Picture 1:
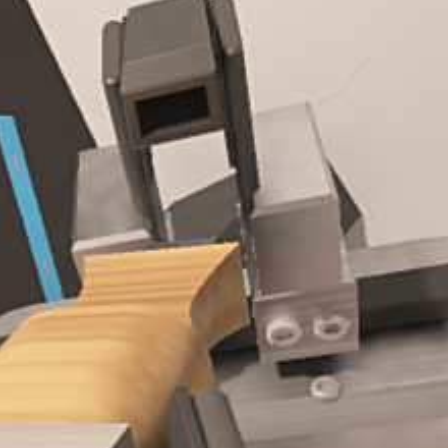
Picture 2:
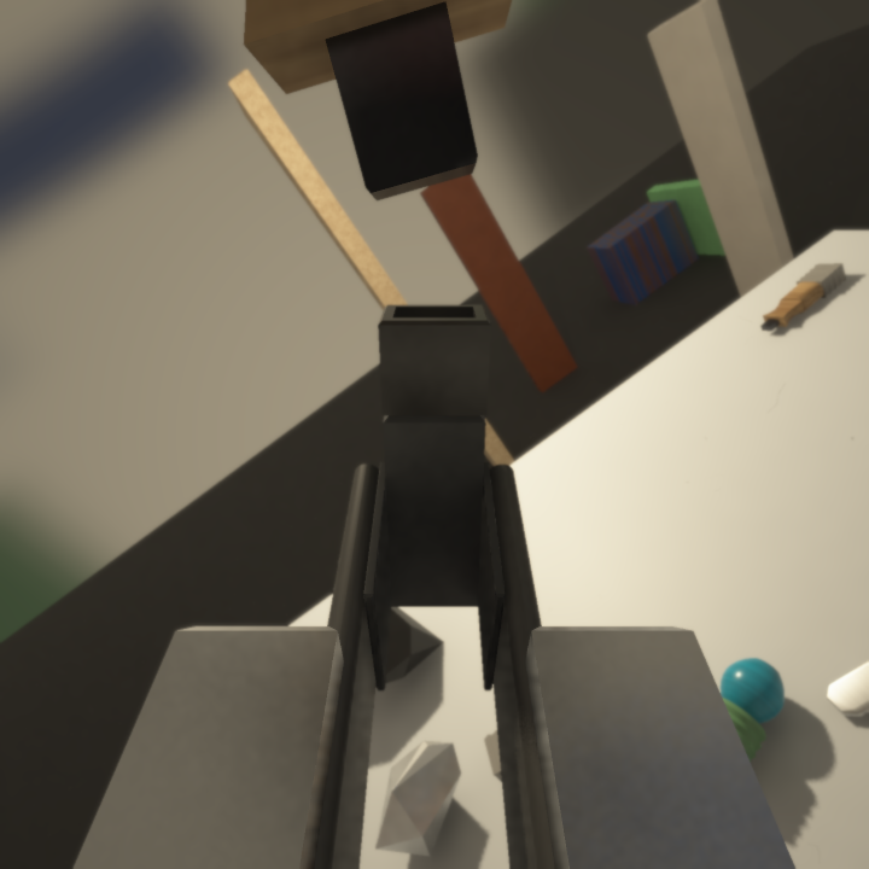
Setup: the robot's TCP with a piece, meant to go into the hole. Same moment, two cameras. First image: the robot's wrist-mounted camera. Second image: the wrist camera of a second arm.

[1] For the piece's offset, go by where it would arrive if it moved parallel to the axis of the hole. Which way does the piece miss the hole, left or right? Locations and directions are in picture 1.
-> right
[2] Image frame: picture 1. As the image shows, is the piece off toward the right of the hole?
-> Yes
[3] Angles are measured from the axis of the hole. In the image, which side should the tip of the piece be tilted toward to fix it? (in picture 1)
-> Left
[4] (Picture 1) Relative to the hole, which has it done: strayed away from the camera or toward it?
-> away
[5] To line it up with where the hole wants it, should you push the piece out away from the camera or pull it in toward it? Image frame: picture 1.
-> Pull in
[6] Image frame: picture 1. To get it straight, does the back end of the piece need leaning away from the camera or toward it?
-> Away from the camera
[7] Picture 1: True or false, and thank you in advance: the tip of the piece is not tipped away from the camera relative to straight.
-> False
